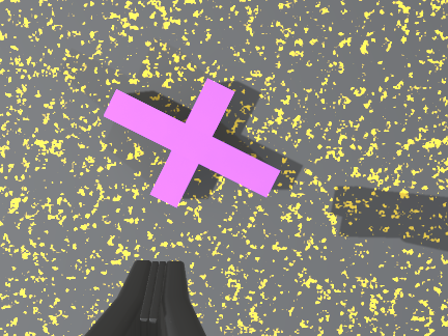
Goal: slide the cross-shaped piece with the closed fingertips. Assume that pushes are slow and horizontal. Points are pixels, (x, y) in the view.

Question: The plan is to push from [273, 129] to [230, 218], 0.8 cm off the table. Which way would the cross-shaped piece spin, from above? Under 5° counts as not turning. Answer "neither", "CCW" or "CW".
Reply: CW
